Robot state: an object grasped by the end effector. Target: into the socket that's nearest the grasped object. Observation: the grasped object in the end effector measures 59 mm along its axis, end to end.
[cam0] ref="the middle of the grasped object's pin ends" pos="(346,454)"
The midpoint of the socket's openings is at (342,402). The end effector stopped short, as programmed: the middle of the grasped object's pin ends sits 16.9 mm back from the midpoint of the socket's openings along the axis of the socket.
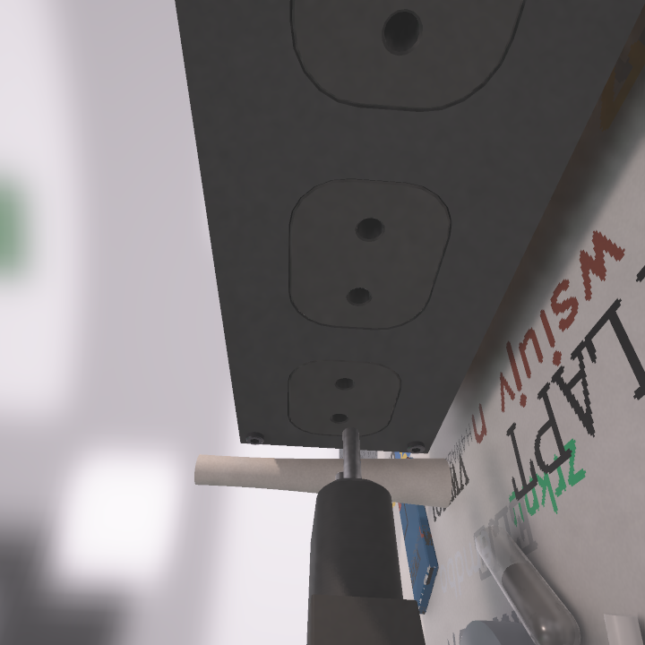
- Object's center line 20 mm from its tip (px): (348,520)
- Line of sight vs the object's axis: 51.7°
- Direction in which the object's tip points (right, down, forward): [0.02, -0.58, 0.81]
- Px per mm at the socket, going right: 3.3
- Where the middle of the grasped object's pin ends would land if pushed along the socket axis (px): (346,402)
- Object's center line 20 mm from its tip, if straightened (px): (347,528)
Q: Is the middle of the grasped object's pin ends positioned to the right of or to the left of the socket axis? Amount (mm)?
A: 1.3 mm right
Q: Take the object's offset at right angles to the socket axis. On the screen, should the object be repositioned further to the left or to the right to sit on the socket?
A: It should be repositioned further to the left.
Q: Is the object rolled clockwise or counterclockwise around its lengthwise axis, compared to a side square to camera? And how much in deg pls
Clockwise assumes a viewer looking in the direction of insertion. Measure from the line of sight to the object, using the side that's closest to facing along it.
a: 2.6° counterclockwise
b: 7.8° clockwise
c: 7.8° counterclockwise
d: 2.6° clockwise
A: b
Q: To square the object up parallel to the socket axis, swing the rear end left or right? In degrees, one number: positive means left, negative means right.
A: +1.1
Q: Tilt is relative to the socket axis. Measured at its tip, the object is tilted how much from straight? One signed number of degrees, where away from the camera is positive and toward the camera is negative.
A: +11.3°
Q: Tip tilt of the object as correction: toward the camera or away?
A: As correction, the tip should be tilted 11.3° toward the camera.
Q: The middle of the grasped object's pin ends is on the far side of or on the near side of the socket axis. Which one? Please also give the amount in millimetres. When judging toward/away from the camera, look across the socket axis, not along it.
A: 0.2 mm to the far side
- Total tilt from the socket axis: 11.4°
